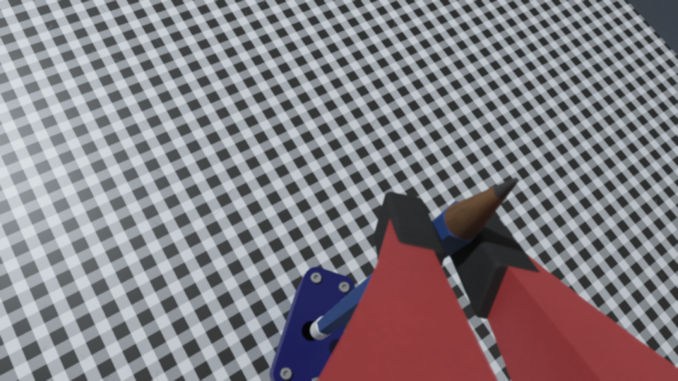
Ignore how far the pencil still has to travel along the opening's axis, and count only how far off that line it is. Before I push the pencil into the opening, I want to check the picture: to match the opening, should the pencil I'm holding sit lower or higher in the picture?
higher
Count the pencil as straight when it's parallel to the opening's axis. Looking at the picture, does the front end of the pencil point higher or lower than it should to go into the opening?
lower
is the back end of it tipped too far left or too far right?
right
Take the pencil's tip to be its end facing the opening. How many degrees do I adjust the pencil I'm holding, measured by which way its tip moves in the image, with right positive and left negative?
2.9°
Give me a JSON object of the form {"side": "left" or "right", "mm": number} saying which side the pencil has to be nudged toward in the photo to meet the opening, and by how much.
{"side": "left", "mm": 2}
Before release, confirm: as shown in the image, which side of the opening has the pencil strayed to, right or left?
Right
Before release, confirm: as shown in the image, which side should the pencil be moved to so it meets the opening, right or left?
Left
